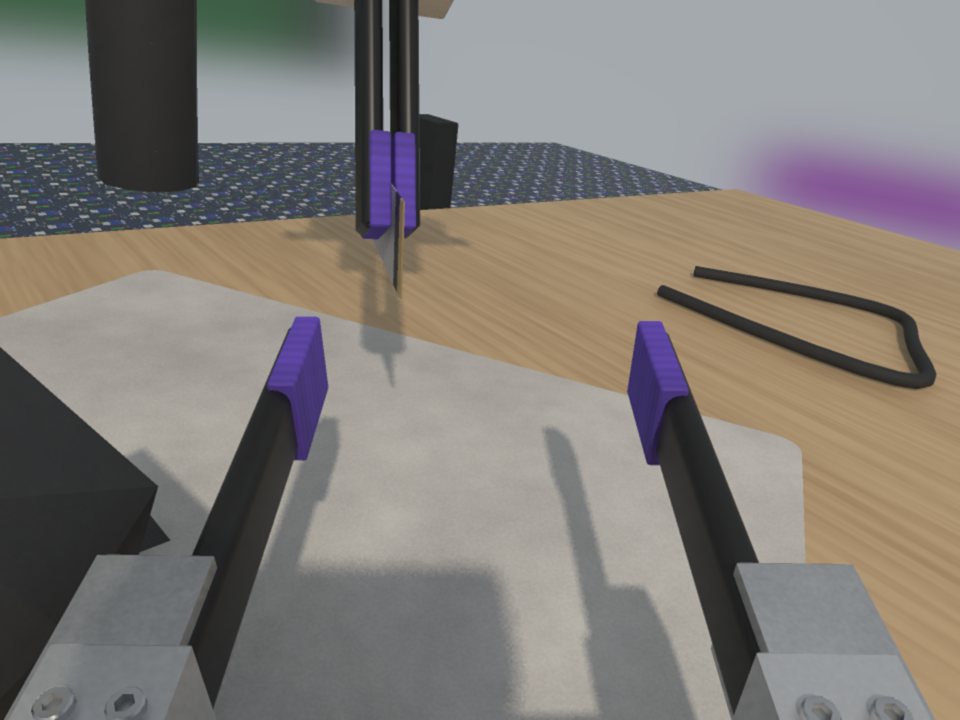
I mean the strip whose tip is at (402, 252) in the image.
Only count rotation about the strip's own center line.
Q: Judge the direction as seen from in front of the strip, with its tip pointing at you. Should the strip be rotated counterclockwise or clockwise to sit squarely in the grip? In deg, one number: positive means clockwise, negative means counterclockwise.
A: 3
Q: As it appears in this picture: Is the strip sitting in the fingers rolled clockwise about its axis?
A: No
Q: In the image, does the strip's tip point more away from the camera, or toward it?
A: Toward
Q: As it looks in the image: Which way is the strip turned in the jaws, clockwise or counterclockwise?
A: Counterclockwise
